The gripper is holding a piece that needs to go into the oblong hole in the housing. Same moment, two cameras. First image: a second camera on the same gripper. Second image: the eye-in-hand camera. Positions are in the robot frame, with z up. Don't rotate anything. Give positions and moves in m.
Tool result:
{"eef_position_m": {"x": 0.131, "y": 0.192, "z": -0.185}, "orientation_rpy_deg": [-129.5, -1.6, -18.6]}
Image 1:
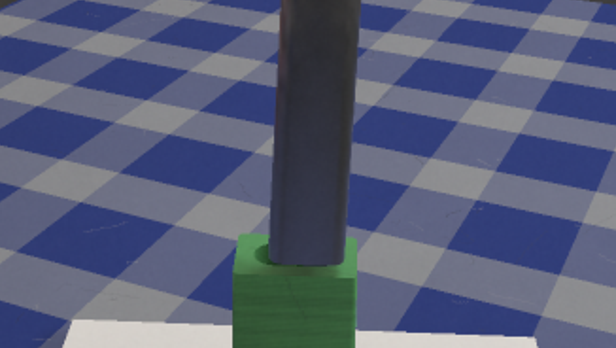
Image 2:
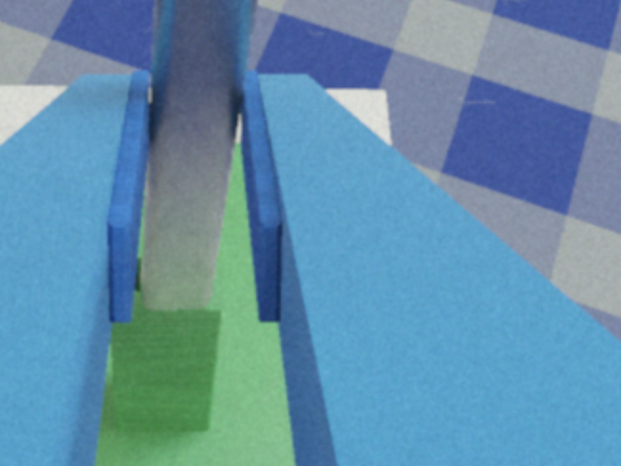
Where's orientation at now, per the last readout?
[-129.5, -1.6, -18.6]
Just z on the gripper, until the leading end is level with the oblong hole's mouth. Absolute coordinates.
{"x": 0.131, "y": 0.192, "z": -0.187}
